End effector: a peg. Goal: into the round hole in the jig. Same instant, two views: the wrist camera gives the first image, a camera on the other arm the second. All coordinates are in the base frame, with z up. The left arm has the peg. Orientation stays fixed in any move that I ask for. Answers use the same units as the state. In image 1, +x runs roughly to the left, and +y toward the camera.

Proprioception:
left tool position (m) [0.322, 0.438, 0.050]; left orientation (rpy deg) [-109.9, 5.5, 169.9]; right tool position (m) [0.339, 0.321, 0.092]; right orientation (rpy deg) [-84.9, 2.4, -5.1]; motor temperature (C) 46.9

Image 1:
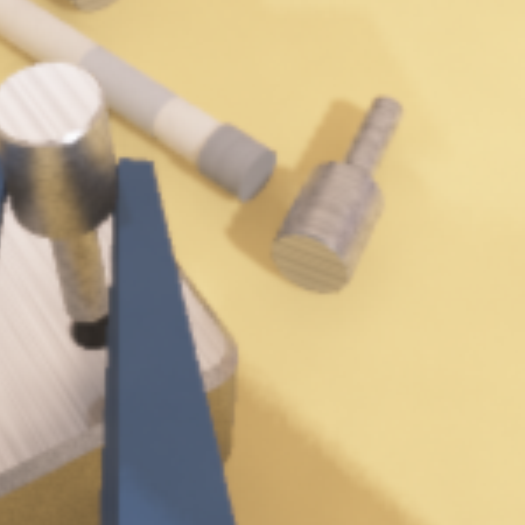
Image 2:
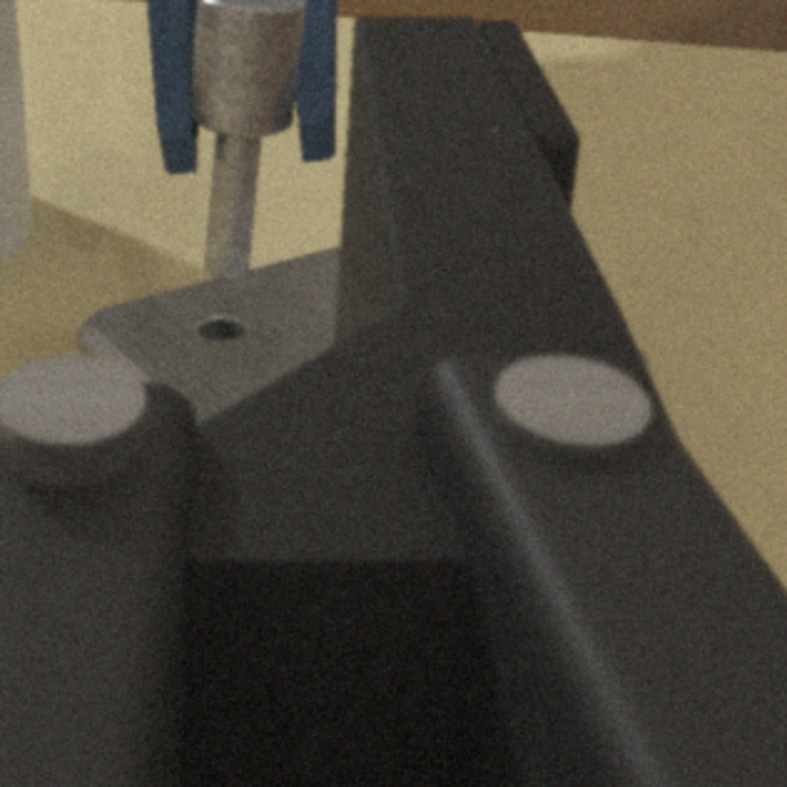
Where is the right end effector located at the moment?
[0.339, 0.321, 0.092]

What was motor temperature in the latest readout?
46.9 C
